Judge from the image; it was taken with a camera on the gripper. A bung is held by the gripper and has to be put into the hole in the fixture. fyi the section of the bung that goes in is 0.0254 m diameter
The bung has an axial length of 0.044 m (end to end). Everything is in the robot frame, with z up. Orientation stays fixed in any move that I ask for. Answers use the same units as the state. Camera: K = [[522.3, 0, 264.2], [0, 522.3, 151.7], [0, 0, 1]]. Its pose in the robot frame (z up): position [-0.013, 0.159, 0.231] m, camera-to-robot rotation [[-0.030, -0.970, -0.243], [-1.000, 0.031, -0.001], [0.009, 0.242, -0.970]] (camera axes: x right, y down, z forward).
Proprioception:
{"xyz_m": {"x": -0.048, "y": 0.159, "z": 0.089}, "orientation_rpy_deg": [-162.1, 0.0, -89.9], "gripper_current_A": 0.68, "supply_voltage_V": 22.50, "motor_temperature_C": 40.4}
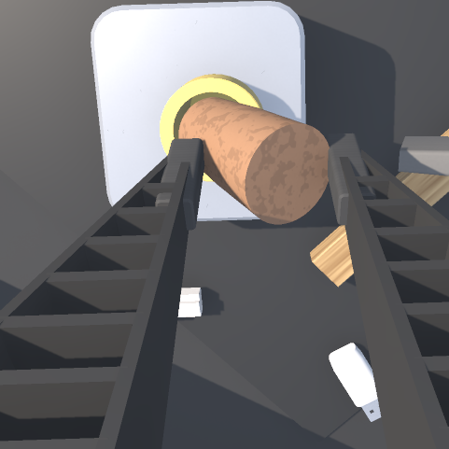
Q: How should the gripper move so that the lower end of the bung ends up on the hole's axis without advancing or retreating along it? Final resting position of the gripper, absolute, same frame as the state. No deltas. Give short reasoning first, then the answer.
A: Now at {"x": -0.048, "y": 0.159, "z": 0.089}
Move by {"x": -0.002, "y": 0.000, "z": 0.000}
x: -0.048 - 0.002 = -0.050
y: 0.159 + 0.000 = 0.159
z: 0.089 + 0.000 = 0.089
=> {"x": -0.050, "y": 0.159, "z": 0.089}

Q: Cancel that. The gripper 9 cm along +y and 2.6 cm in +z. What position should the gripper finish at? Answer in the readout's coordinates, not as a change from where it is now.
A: {"x": -0.048, "y": 0.249, "z": 0.115}

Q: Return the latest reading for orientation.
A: [-162.1, 0.0, -89.9]
